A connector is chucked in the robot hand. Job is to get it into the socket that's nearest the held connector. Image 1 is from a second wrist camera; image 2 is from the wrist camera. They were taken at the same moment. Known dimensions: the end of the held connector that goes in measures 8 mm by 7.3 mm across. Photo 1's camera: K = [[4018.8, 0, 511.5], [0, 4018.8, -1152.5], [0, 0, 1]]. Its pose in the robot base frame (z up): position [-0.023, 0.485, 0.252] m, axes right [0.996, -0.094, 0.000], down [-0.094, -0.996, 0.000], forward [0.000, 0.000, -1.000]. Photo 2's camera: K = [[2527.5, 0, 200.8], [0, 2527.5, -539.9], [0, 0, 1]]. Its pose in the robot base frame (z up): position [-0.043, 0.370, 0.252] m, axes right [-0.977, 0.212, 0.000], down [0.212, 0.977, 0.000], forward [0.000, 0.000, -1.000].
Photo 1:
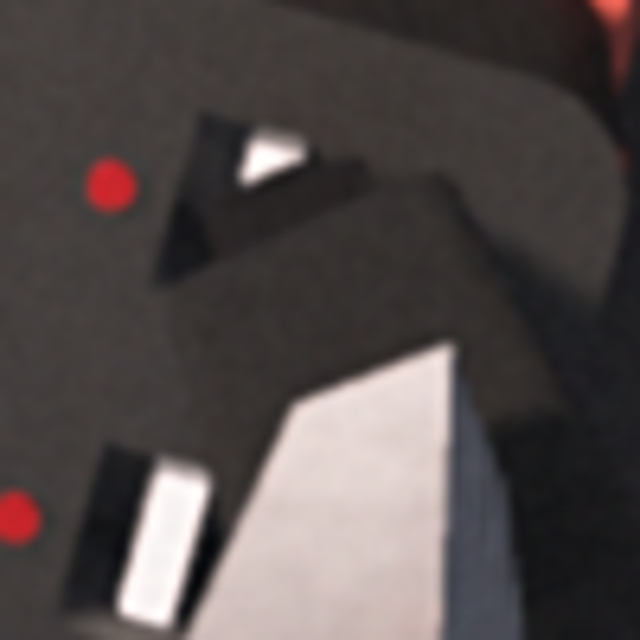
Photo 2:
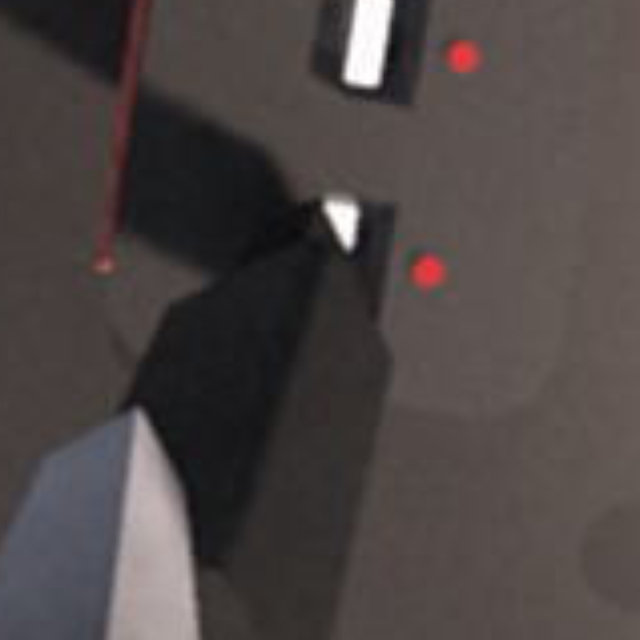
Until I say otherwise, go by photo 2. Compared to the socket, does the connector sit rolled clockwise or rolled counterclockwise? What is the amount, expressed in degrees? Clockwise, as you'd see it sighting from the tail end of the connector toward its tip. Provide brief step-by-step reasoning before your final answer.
Across its tip, its midline runs from (274, 216) to (329, 319)
Matched to the socket, that would run from (311, 212) to (292, 323)
So it's rolled about 37° counterclockwise
So: 37° counterclockwise
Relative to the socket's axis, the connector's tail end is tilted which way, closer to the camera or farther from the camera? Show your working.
Tip at (301, 268)
30 mm back along its center line: (234, 466)
If it were straight, that would be at (322, 435)
The difference has a component of 21.1 px farther from the camera
At about 17.46 px/mm, that's 21.1 / 17.46 = 1.2 mm
Its tail end leans asin(1.2 / 30) = 2° that way, so its tip points closer to the camera
So: farther
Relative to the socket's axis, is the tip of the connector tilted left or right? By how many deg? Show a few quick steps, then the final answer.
Tip at (301, 268)
30 mm back along its center line: (234, 466)
If it were straight, that would be at (322, 435)
The difference has a component of 91.8 px left
At about 17.46 px/mm, that's 91.8 / 17.46 = 5.3 mm
Its tail end leans asin(5.3 / 30) = 10° that way, so its tip points right
So: 10° right
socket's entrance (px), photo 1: (257, 225)
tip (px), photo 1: (308, 250)
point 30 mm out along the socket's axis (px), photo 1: (205, 506)
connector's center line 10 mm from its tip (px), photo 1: (338, 323)
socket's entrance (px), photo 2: (334, 254)
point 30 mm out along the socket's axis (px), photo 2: (361, 417)
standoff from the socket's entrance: 2.6 mm
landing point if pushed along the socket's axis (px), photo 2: (300, 256)
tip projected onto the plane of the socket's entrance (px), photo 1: (311, 230)
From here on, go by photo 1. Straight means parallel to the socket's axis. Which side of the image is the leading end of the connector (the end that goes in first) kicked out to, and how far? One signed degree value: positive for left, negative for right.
9°
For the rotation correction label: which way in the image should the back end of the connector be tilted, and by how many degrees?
Left, 9°
